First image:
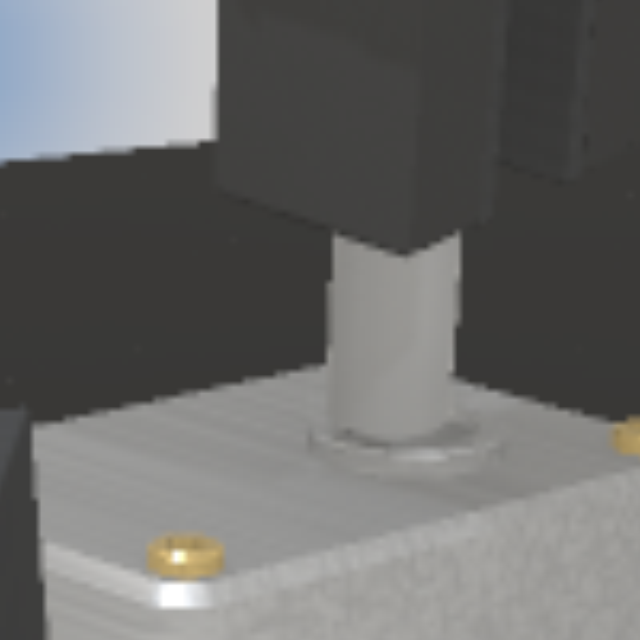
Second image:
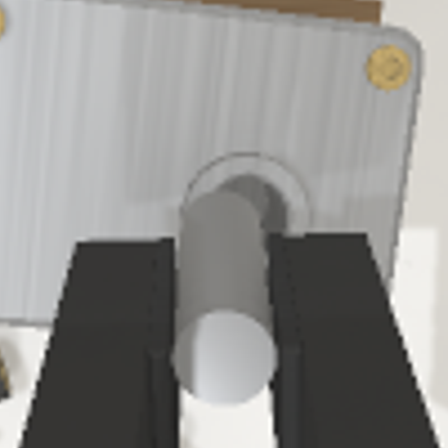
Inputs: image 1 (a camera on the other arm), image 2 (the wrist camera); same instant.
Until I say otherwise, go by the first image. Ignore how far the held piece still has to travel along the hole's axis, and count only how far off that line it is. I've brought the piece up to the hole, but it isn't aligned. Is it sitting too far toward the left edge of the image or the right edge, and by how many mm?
The left edge, 2 mm
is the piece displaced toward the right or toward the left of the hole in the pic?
toward the left
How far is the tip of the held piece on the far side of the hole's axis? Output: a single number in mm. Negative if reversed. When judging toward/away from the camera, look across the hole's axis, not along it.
-4
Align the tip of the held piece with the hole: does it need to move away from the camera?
yes
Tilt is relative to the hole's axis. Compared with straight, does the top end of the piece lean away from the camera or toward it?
toward
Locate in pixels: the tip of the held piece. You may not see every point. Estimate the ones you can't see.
(387, 409)
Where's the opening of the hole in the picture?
(407, 425)
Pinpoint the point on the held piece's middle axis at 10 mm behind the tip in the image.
(393, 301)
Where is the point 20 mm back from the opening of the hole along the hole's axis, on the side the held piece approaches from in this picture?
(415, 195)
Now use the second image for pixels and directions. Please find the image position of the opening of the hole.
(247, 219)
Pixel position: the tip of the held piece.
(220, 228)
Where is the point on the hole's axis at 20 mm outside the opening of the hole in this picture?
(274, 246)
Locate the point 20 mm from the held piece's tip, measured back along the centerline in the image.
(222, 279)
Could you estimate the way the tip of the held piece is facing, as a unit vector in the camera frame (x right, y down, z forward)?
[0.00, -0.37, 0.93]
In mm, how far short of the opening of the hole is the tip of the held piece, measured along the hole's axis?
2 mm
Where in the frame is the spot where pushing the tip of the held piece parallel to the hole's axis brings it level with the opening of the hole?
(218, 226)
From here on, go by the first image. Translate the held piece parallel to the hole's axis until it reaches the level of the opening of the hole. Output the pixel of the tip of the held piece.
(386, 435)
